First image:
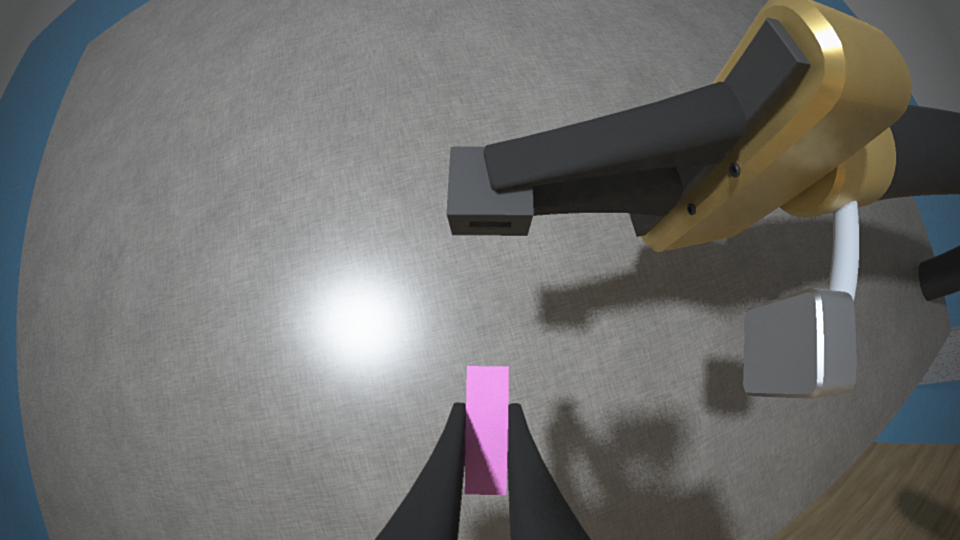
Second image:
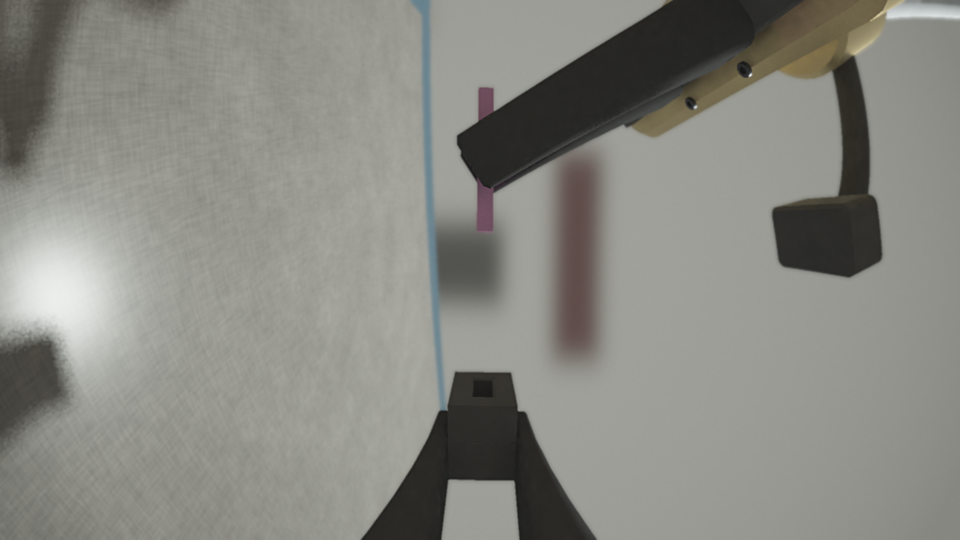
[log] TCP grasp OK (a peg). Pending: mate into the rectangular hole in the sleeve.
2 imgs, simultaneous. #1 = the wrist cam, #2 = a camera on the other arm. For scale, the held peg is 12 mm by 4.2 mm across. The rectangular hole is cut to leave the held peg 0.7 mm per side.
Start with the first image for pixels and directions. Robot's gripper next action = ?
It's lined up and straight, so slide it straight in.
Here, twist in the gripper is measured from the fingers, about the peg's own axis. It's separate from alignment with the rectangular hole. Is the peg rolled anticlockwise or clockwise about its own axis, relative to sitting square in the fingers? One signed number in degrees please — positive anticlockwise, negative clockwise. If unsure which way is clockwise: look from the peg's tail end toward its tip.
0
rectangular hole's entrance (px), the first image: [489, 225]
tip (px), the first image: [487, 366]
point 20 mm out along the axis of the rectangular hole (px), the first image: [489, 287]
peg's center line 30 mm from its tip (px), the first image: [485, 466]
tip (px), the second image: [484, 231]
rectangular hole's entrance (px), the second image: [482, 386]
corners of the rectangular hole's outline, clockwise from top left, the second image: [473, 378], [492, 378], [493, 396], [472, 396]
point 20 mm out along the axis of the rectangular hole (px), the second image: [483, 319]
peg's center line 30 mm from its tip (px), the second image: [485, 123]
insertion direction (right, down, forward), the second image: [-0.01, 1.00, 0.08]
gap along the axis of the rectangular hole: 43.7 mm
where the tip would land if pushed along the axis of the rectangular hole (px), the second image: [482, 386]
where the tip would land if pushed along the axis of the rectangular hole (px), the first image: [489, 225]
